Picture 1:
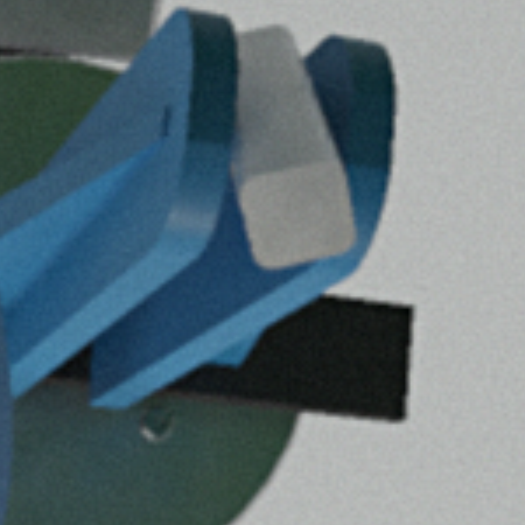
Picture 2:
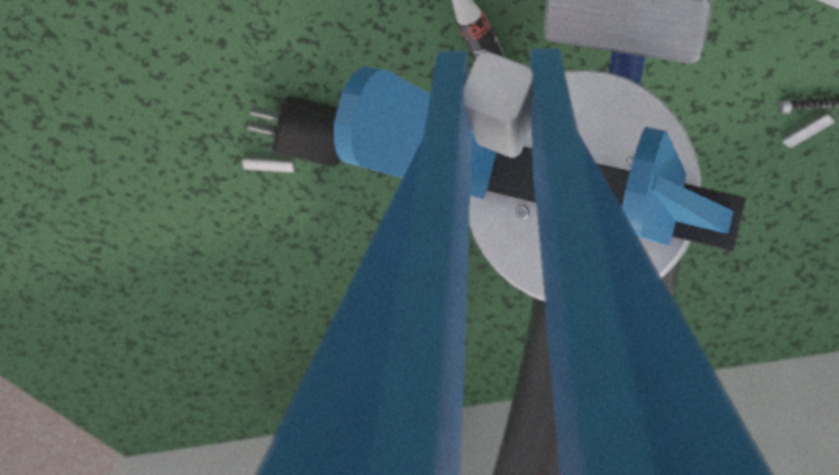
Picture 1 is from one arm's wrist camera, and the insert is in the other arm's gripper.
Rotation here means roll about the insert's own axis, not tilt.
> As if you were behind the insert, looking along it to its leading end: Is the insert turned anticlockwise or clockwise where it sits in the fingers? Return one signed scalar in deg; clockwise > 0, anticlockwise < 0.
23.7
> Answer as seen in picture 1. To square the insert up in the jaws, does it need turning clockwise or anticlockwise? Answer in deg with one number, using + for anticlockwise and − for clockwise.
-23.7
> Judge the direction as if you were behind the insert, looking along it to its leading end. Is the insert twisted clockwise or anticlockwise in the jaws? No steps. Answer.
clockwise
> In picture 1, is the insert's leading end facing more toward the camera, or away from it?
toward
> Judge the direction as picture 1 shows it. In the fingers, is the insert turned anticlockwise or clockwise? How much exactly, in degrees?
anticlockwise, 23.7 degrees
